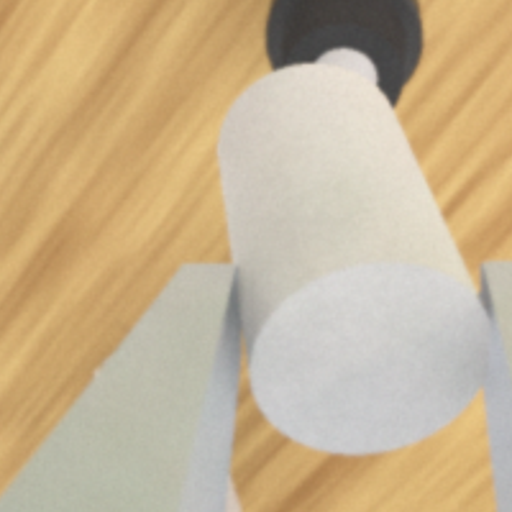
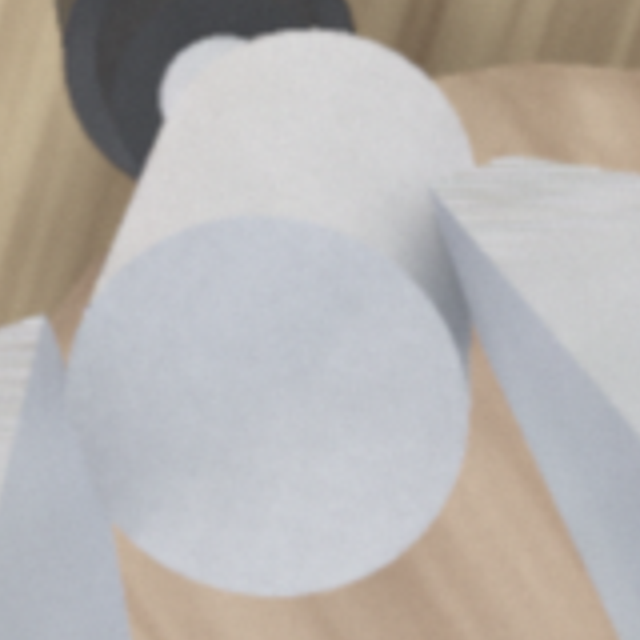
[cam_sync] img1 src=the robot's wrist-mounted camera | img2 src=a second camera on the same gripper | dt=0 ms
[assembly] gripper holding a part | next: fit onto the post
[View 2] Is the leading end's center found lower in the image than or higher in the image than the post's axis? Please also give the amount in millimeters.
0.5 mm lower

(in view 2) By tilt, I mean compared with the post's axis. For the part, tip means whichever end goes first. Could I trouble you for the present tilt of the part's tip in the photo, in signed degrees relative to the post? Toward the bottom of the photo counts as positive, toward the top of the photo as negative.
-2.3°

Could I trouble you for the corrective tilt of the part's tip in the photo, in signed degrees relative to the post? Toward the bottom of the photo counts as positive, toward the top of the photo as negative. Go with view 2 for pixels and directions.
+2.3°

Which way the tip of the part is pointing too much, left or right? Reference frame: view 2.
It points too much to the right.

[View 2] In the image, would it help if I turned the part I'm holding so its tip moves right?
No
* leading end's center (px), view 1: (308, 145)
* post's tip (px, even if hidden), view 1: (342, 108)
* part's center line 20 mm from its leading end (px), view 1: (339, 249)
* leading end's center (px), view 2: (313, 185)
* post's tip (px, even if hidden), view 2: (232, 126)
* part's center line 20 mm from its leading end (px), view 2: (289, 294)
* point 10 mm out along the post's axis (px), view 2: (245, 164)
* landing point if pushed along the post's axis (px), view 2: (292, 134)
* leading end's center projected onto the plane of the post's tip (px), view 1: (312, 94)
